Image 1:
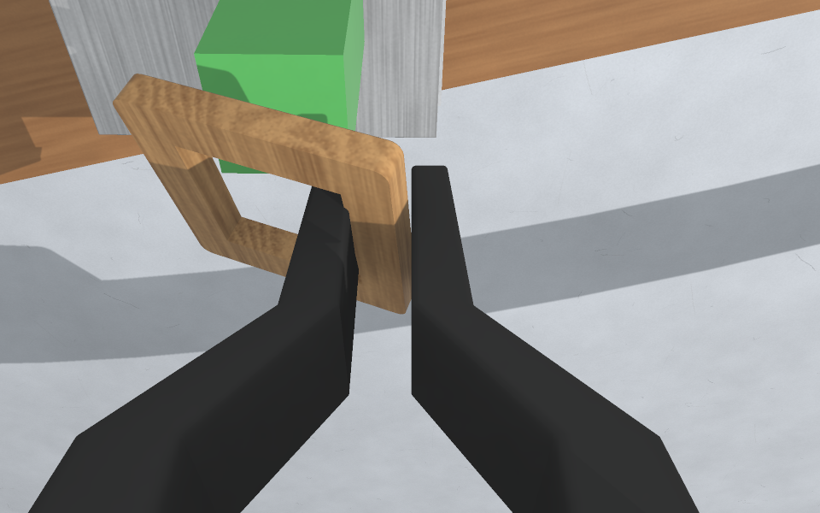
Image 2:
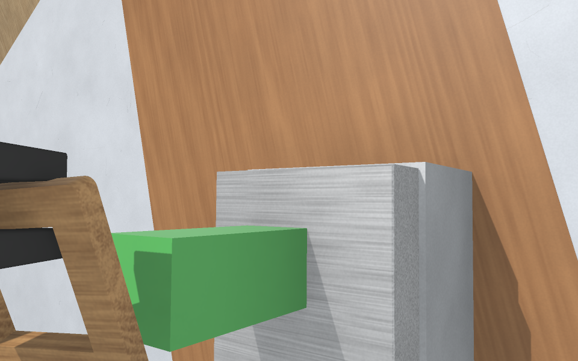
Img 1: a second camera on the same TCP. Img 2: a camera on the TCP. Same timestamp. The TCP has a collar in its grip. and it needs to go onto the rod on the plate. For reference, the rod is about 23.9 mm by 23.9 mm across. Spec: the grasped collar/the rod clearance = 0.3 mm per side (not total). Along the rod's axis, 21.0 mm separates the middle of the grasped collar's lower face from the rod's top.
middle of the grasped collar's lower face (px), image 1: [291, 193]
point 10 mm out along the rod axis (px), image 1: [269, 152]

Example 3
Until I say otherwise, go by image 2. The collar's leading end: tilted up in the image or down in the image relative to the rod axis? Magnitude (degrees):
23° up

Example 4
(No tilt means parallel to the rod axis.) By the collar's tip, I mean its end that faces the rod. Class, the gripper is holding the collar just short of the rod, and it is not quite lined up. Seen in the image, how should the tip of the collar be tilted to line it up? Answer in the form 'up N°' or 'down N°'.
down 23°
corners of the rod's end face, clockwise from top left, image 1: [193, 53], [343, 55], [350, 174], [221, 173]
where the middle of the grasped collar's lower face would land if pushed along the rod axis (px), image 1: [306, 116]
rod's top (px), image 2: [135, 288]
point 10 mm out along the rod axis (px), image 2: [95, 295]
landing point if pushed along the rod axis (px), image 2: [135, 266]
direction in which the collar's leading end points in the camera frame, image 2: [0.30, -0.31, 0.90]
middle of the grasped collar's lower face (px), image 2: [42, 277]

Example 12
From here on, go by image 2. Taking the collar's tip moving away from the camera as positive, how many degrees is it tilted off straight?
13°

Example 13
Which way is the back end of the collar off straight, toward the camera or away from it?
Toward the camera, by 13°.
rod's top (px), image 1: [278, 118]
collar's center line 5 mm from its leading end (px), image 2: [21, 291]

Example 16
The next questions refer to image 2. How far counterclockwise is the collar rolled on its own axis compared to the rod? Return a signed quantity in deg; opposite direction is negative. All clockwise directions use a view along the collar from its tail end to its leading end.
1
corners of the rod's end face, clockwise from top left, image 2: [106, 233], [172, 238], [169, 351], [103, 332]
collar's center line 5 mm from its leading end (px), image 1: [276, 220]
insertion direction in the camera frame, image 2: [0.58, 0.04, 0.81]
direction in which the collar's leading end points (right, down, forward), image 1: [0.36, -0.82, 0.45]

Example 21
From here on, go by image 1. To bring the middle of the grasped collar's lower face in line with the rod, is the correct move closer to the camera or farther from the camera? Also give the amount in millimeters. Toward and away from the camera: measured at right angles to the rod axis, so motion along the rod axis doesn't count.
1.8 mm farther

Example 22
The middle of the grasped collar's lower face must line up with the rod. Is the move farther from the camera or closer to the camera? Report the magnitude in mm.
1.8 mm farther
